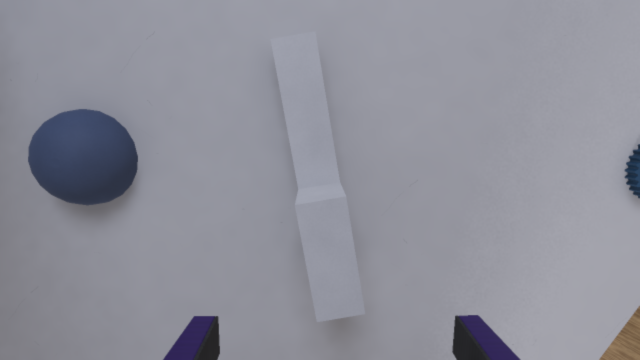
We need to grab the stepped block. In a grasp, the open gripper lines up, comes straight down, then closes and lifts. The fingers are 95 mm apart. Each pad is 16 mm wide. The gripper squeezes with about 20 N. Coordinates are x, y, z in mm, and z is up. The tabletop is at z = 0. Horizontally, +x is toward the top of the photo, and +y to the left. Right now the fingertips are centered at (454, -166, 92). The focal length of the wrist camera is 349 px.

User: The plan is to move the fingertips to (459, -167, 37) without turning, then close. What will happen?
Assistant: It's held firmly, and lifts cleanly.

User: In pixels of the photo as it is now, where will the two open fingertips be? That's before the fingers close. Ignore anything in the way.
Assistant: (246, 266) and (416, 266)
